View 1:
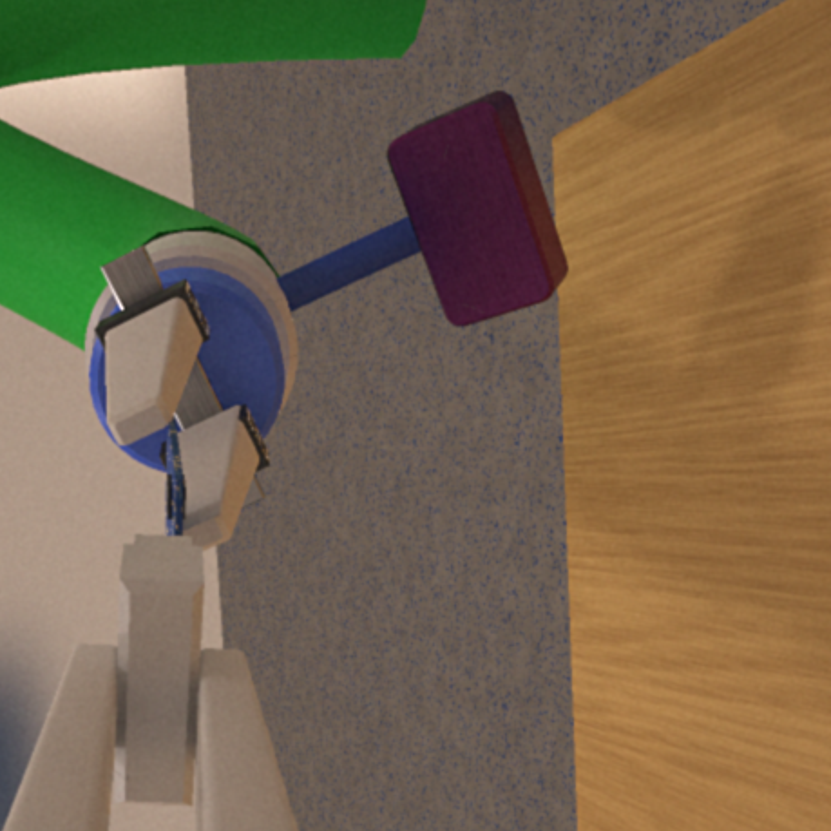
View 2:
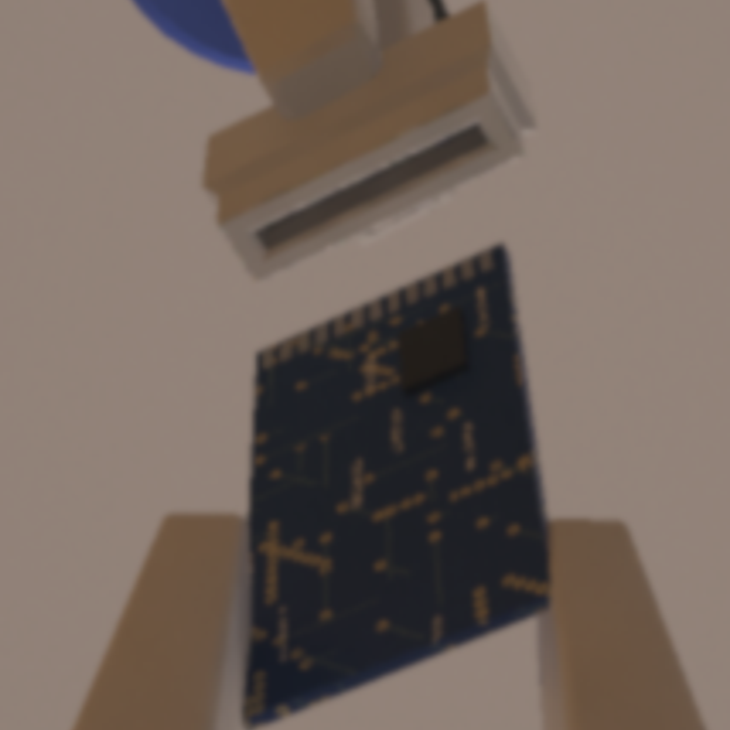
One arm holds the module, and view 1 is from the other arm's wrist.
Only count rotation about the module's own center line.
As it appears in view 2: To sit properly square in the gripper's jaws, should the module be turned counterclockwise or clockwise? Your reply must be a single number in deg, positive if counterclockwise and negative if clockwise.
-28

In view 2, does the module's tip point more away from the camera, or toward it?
away

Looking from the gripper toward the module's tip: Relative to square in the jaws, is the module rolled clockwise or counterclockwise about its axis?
counterclockwise

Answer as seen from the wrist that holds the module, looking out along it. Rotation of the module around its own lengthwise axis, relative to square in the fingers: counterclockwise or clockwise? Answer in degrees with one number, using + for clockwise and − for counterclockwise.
-28
